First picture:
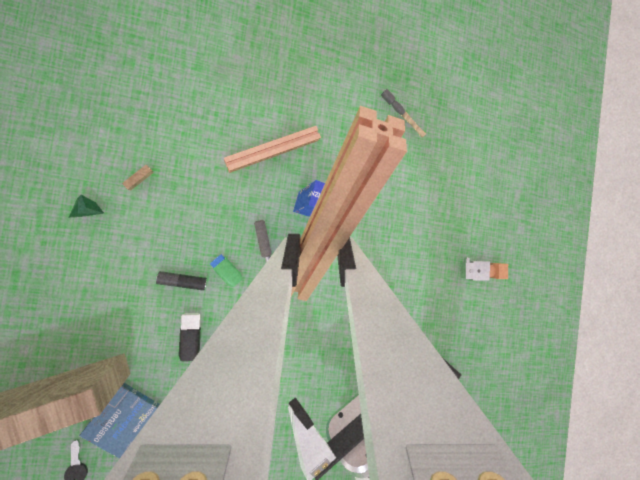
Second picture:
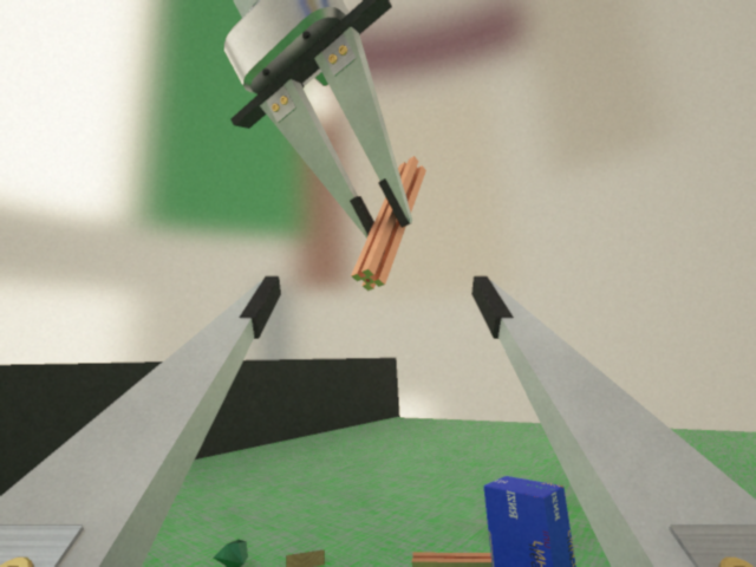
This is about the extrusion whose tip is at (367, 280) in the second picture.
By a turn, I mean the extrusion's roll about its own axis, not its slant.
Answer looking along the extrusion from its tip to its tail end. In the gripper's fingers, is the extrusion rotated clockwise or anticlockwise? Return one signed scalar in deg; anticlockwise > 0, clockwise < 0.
+6
